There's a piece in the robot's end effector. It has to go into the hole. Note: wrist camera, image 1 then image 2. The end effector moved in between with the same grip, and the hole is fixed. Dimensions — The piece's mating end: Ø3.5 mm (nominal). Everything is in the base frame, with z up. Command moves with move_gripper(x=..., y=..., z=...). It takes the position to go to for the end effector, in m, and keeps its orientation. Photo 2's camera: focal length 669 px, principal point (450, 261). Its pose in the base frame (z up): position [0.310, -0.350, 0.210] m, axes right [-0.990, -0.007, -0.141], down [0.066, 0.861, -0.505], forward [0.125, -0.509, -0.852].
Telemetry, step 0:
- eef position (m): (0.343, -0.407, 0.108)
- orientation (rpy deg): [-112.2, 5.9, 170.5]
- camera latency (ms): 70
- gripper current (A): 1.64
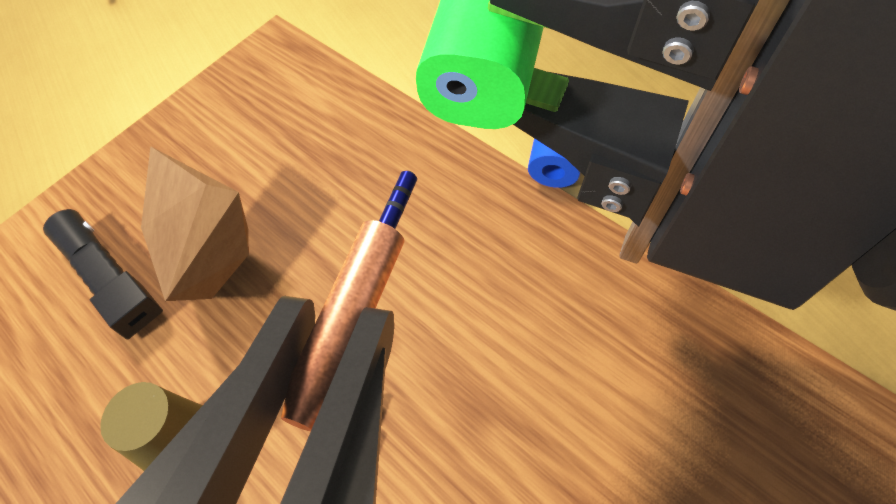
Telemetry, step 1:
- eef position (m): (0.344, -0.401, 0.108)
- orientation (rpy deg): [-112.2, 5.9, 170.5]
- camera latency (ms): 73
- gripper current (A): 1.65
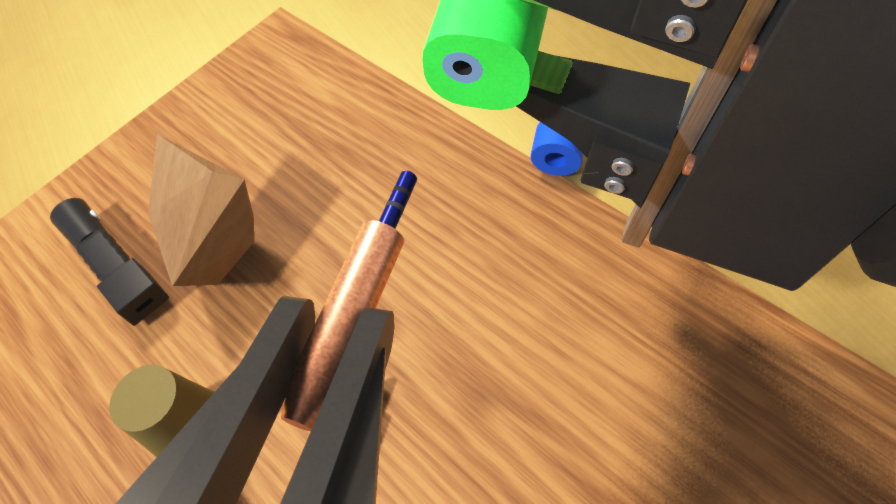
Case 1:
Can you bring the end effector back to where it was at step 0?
move_gripper(x=0.343, y=-0.407, z=0.108)

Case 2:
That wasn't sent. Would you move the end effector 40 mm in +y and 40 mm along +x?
move_gripper(x=0.384, y=-0.361, z=0.108)
